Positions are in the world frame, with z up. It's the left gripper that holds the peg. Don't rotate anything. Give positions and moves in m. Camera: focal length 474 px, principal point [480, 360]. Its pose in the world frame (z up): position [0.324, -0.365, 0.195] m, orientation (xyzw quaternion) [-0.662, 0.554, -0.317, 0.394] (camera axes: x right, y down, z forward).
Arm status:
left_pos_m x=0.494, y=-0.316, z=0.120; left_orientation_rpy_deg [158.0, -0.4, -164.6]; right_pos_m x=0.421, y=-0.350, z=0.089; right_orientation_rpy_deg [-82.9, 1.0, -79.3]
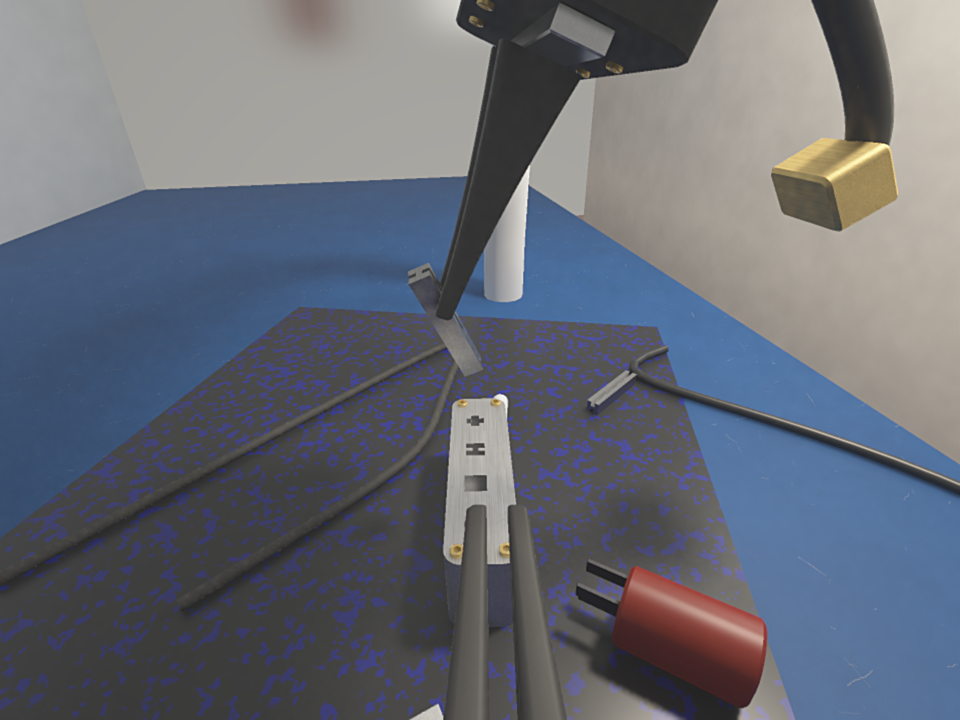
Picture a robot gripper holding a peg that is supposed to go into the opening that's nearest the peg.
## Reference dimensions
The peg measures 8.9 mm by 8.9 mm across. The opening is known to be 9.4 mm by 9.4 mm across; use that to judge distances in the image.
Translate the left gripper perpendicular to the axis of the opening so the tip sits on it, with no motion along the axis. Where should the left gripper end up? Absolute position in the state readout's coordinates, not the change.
x=0.494, y=-0.316, z=0.120
